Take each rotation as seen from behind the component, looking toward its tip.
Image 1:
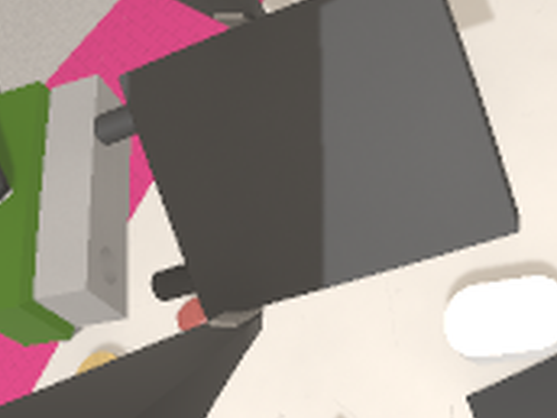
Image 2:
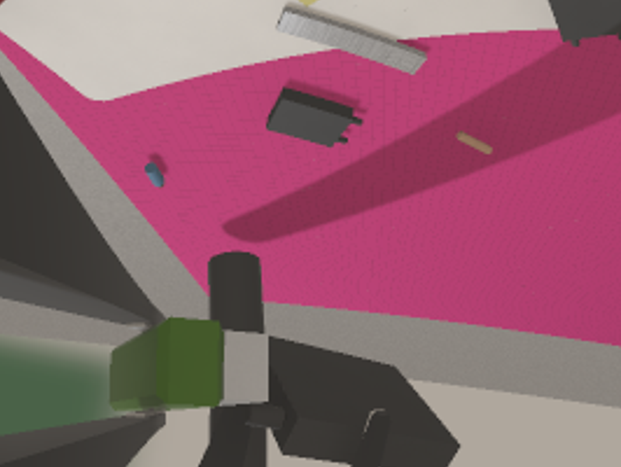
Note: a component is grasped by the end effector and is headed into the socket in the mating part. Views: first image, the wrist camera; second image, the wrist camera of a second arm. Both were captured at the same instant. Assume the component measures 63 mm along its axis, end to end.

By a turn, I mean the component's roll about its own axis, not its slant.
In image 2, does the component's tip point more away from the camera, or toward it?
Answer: toward

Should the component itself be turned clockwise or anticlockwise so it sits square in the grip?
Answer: clockwise

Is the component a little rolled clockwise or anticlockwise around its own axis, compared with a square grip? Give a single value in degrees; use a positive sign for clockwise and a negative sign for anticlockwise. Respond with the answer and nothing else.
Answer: -10
